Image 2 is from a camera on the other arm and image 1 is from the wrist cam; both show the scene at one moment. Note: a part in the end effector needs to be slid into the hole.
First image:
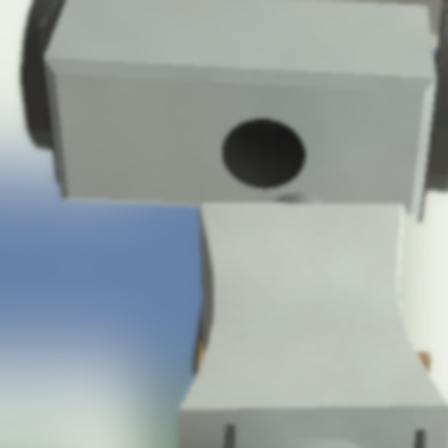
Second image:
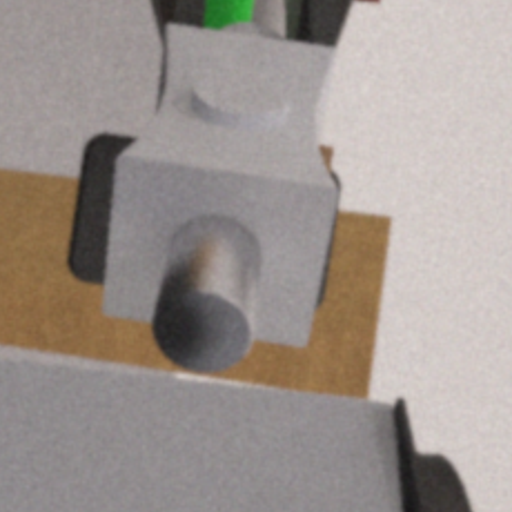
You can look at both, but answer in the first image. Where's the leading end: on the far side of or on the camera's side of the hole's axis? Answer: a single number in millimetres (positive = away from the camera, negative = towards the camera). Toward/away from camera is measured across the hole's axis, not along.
3.9

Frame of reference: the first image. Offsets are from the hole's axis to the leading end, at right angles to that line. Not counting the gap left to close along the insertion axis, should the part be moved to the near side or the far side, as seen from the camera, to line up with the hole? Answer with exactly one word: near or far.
near

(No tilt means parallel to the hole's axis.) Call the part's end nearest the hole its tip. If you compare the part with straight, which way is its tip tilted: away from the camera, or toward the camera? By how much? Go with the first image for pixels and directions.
Away from the camera, 10 degrees
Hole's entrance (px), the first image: (263, 154)
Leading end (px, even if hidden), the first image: (297, 226)
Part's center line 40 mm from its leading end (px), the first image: (310, 437)
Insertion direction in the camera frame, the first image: [-0.02, -0.63, 0.77]
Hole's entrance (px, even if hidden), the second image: (139, 434)
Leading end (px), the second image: (201, 333)
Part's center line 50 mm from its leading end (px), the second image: (241, 100)
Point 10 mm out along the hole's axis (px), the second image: (151, 346)
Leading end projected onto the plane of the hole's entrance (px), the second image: (194, 408)
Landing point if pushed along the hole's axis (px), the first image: (299, 184)

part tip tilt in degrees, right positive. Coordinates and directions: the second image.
-3

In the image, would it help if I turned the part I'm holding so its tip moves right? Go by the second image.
Yes
